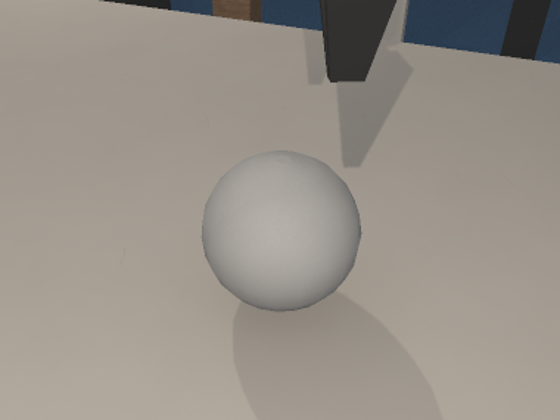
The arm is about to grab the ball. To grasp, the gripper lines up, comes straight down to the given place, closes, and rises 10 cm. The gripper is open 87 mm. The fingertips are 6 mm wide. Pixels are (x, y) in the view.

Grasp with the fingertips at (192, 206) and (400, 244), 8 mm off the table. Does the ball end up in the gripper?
No.
